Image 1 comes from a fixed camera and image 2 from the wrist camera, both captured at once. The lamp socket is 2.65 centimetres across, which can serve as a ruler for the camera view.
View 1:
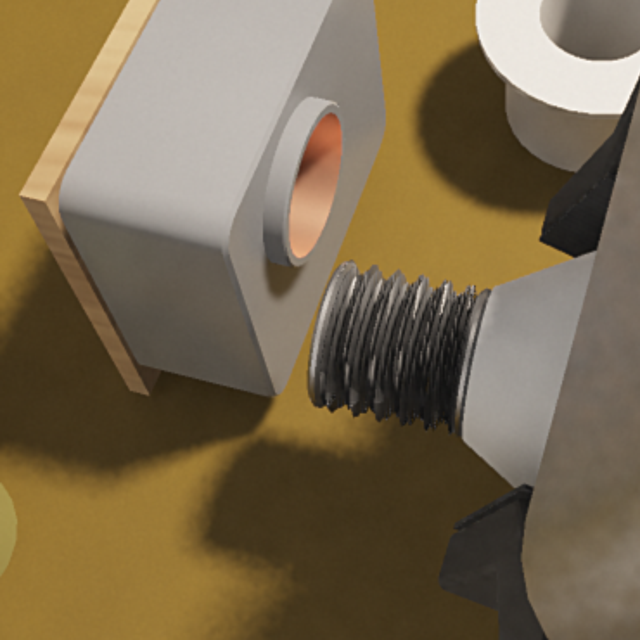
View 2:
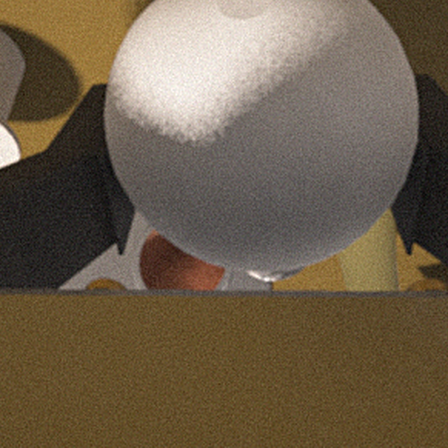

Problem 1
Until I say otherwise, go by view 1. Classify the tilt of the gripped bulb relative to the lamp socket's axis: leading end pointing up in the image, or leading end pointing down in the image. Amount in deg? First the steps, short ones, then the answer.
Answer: Leading end at [328, 333]
30 mm back along its center line: [503, 368]
If it were straight, that would be at [501, 375]
The difference has a component of 7.6 px up in the image
At about 6.05 px/mm, that's 7.6 / 6.05 = 1.3 mm
Its tail end leans asin(1.3 / 30) = 2° that way, so its leading end points down in the image
Answer: 2° down

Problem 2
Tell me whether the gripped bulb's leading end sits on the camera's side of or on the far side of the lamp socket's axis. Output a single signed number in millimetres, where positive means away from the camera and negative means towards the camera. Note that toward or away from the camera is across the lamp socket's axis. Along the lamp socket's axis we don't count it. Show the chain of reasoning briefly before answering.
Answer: View 1: leading end at [328, 333], lamp socket at [316, 185]
View 2: leading end at [271, 235], lamp socket at [182, 257]
Let g be the gap along the axis, d the offset away from view 1's camera, and s the offset downward in view 1
s ≈ 24.3 mm
In view 1 it looks 7.6 mm out along the axis: 0.96 g + 0.27 d - 0.01 s = 7.6
In view 2 it looks -4.0 mm out along the axis: 0.36 g + 0.93 d + 0.06 s = -4.0
Solving: g = 11.0 mm, d = -10.1 mm
Answer: -10.1

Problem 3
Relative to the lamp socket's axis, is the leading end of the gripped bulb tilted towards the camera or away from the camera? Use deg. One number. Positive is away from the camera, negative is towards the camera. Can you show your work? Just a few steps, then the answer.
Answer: If it were straight, the gripped bulb would be seen about 76° from end-on
It's seen about 78° from end-on
Its tail end leans 78 - 76 = 2° away from the camera, so its leading end points towards the camera
Answer: -2

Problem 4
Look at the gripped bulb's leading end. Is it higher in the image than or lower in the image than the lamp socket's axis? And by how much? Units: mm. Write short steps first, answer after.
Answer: Leading end at [328, 333], lamp socket at [316, 185]
Gap along the axis ≈ 11.1 mm
Pushed straight in, it lands at [266, 317]
Its miss has a component of 140.4 px down in the image
Scale that way ≈ 5.77 px/mm
Offset = 140.4 / 5.77 = 24.3 mm
Answer: 24.3 mm lower
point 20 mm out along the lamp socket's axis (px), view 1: [424, 210]
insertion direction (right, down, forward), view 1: [-0.97, -0.23, 0.10]
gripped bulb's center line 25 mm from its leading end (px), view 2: [266, 194]
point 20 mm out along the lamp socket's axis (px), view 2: [173, 231]
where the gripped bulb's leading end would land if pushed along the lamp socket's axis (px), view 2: [271, 250]

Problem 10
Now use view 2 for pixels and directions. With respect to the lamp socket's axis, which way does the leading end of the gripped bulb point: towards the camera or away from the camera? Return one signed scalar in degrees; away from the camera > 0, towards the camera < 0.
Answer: -1
